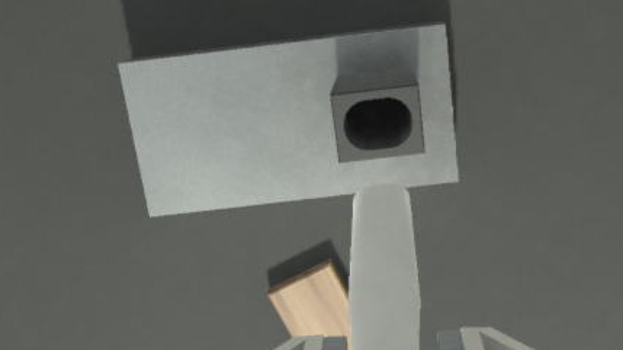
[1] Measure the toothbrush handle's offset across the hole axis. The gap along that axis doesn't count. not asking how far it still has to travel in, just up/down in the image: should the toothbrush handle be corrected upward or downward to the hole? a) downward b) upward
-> b
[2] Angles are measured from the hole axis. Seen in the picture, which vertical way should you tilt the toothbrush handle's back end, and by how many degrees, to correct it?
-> Up, 7°
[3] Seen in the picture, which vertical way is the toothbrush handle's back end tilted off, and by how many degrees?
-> Down, 7°
